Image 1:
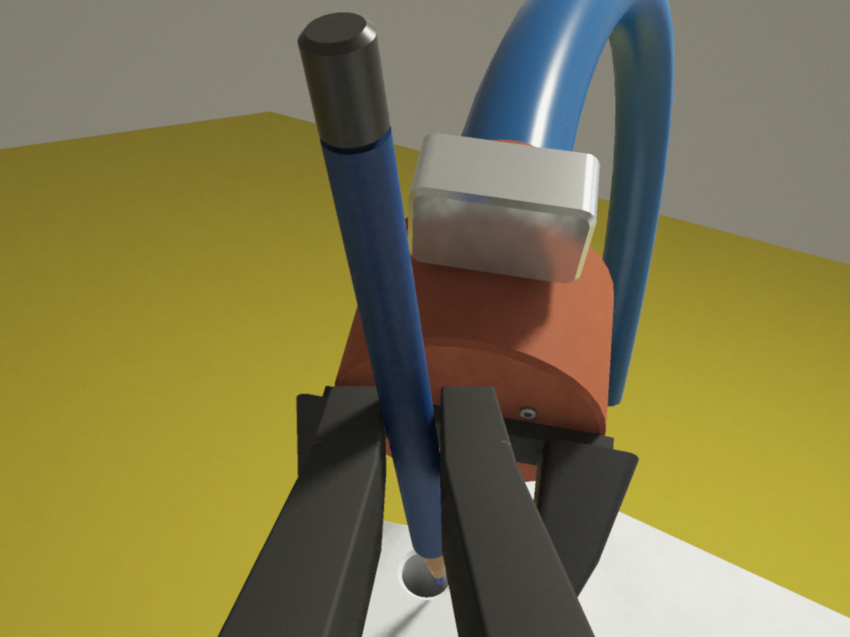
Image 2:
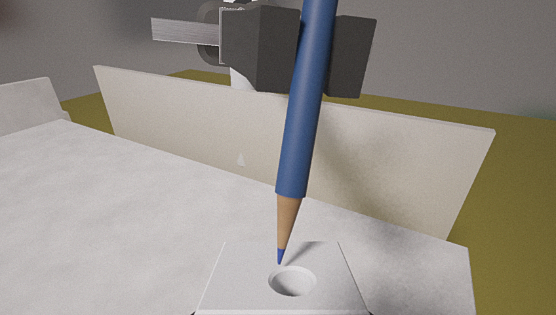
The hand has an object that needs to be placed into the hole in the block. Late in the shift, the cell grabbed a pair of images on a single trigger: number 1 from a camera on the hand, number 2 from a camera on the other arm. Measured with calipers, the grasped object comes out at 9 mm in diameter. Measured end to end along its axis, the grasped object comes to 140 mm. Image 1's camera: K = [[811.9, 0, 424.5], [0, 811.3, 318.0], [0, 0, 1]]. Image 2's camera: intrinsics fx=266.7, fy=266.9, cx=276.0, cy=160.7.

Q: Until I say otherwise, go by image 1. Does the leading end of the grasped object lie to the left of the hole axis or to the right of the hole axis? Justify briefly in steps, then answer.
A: Leading end at [440, 583], hole at [426, 572]
Gap along the axis ≈ 2.8 mm
Pushed straight in, it lands at [439, 588]
Its miss has a component of 15.4 px right
Scale that way ≈ 4.15 px/mm
Offset = 15.4 / 4.15 = 3.7 mm
Final answer: right
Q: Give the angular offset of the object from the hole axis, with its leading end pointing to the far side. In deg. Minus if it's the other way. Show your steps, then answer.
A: If it were straight, the object would be seen about 28° from end-on
It's seen about 25° from end-on
Its back end leans 28 - 25 = 3° to the near side, so its leading end points to the far side
Final answer: 3
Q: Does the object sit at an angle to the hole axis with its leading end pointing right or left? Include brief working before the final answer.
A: Leading end at [440, 583]
50 mm back along its center line: [418, 468]
If it were straight, that would be at [461, 458]
The difference has a component of 40.9 px left
At about 5.17 px/mm, that's 40.9 / 5.17 = 7.9 mm
Its back end leans asin(7.9 / 50) = 9° that way, so its leading end points right
Final answer: right
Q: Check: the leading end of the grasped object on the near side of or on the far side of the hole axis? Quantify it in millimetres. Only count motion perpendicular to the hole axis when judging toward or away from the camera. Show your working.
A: Image 1: leading end at [440, 583], hole at [426, 572]
Image 2: leading end at [279, 264], hole at [292, 279]
Let g be the gap along the axis, d the offset away from image 1's camera, and s the offset to the right in image 1
s ≈ 3.7 mm
In image 1 it looks -1.8 mm out along the axis: 0.48 g + 0.88 d - 0.02 s = -1.8
In image 2 it looks 4.1 mm out along the axis: 0.82 g - 0.57 d - 0.04 s = 4.1
Solving: g = 2.8 mm, d = -3.5 mm
Final answer: near side, 3.5 mm
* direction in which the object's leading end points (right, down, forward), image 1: [0.10, 0.68, 0.73]
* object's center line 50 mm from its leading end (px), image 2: [306, 92]
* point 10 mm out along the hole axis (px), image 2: [292, 247]
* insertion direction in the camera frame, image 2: [0.01, 0.98, 0.19]
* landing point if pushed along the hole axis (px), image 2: [279, 272]
